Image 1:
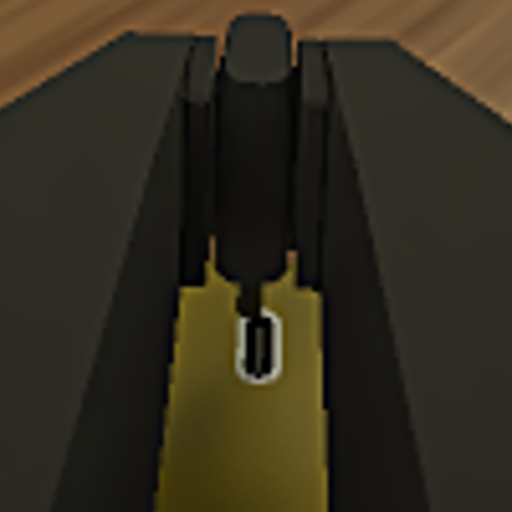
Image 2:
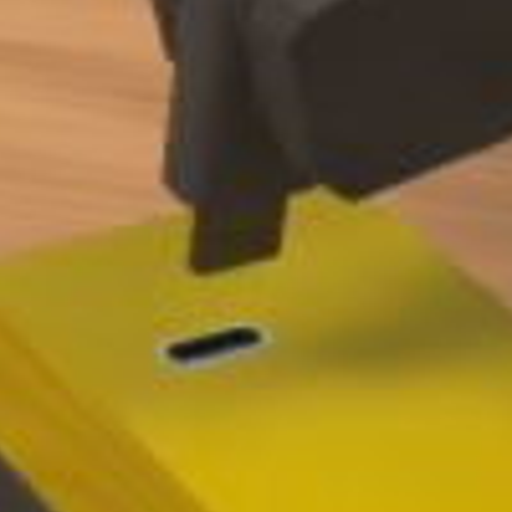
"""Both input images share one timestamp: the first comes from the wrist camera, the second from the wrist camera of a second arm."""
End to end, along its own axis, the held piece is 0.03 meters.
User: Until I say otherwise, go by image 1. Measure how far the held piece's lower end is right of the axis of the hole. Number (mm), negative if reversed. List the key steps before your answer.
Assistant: Bottom at (250, 289), hole at (259, 346)
Gap along the axis ≈ 8.3 mm
Pushed straight in, it lands at (248, 345)
Its miss has a component of 11.0 px left
Scale that way ≈ 9.88 px/mm
Offset = 11.0 / 9.88 = 1.1 mm
Answer: -1.1
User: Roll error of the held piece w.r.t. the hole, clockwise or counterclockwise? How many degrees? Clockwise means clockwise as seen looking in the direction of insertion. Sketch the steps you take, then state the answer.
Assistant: Across its bottom, its midline runs from (237, 289) to (263, 290)
Matched to the hole, that would run from (237, 289) to (263, 290)
So it's rolled about 0°
Answer: 0°
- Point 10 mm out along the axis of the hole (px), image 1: (262, 278)
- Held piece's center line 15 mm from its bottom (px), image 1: (254, 176)
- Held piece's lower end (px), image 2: (233, 261)
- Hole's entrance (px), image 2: (213, 344)
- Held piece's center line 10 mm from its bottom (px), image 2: (248, 146)
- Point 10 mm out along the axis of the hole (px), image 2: (228, 235)
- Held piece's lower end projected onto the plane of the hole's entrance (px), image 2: (221, 351)
